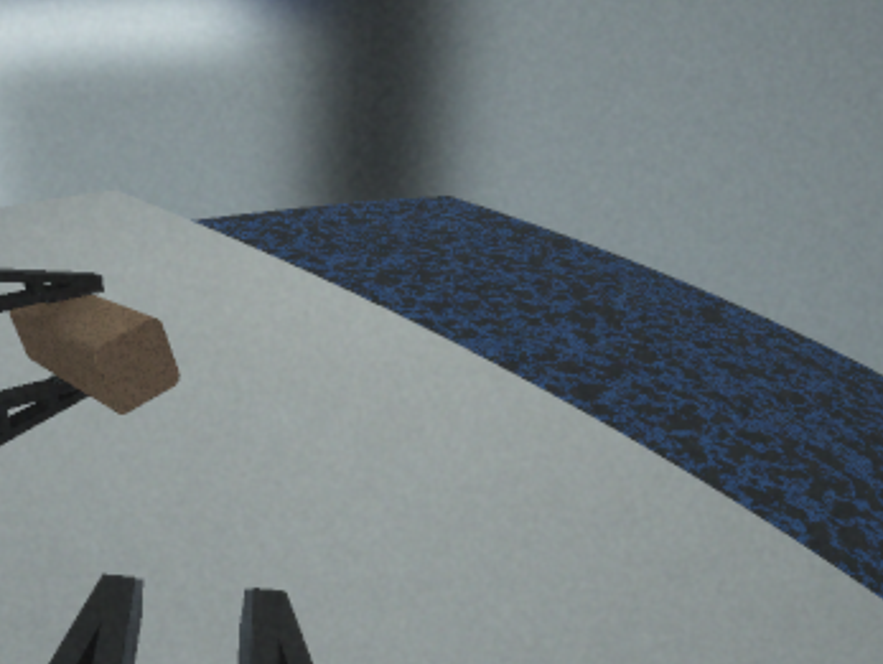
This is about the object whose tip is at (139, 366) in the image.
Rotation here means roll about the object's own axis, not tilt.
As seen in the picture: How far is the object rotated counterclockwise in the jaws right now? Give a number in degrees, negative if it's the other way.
15.3

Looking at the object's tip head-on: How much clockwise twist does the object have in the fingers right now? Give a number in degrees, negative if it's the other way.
-15.3
